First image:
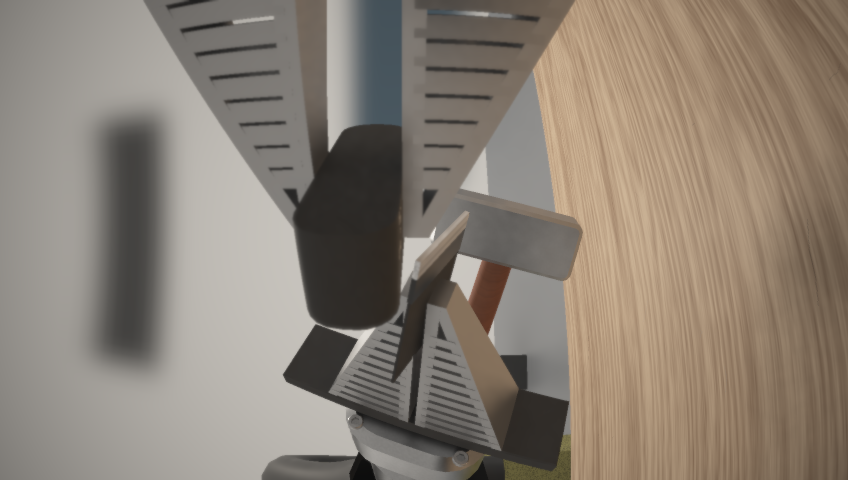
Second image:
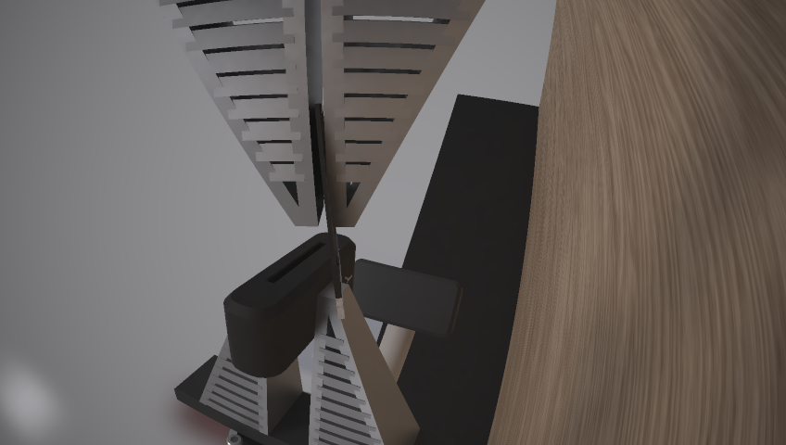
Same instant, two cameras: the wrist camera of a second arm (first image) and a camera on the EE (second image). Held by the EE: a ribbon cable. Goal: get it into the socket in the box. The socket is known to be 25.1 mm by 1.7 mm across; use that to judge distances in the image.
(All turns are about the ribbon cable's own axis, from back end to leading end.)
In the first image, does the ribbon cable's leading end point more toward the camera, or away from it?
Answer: toward
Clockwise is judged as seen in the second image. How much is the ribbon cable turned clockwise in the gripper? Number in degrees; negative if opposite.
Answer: -7
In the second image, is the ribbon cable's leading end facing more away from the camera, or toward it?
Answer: away
